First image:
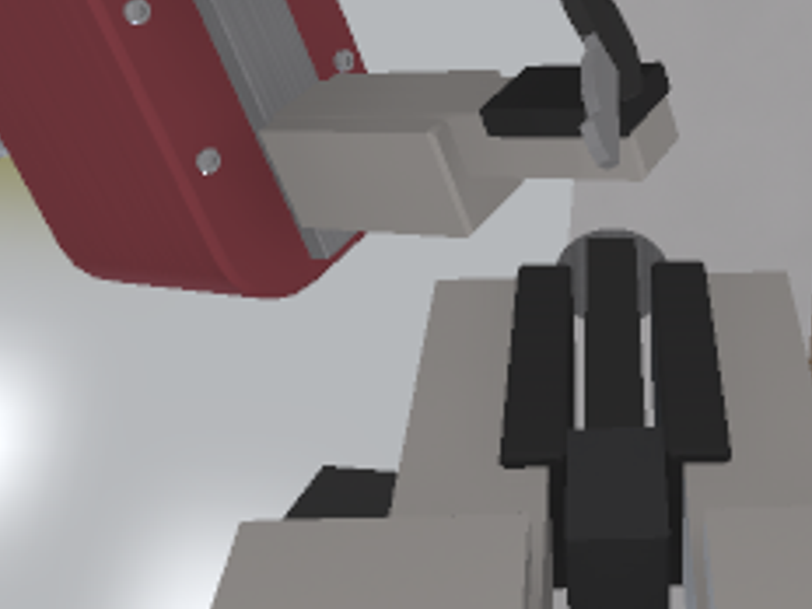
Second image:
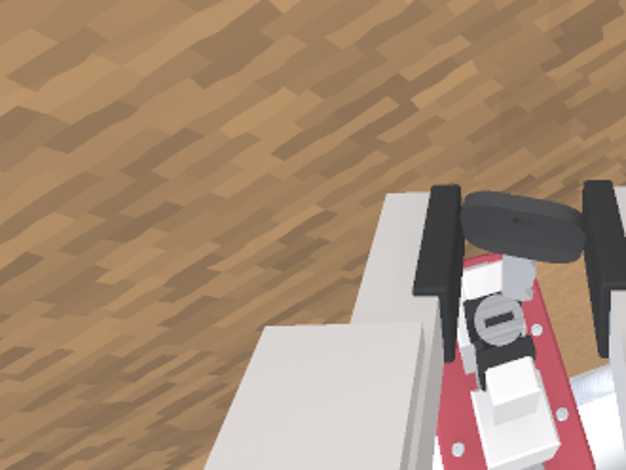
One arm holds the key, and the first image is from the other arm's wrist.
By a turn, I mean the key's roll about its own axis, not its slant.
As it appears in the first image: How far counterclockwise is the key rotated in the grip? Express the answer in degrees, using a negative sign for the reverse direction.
12
